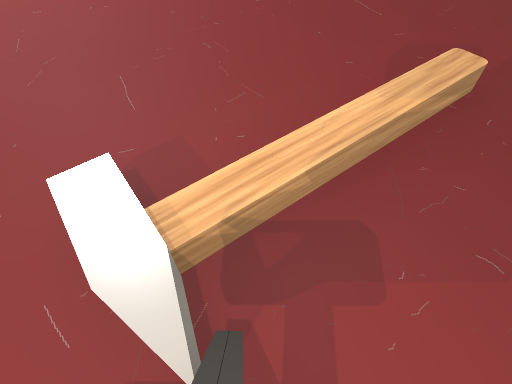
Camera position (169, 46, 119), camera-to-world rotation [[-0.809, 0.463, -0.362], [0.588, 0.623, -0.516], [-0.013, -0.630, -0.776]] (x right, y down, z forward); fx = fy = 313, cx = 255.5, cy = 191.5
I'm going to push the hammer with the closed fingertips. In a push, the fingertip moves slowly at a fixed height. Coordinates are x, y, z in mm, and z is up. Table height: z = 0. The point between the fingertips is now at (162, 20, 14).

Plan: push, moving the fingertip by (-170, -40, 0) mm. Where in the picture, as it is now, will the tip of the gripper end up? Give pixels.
(439, 91)

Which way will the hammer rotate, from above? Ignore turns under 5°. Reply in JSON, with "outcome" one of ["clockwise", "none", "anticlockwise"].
{"outcome": "none"}
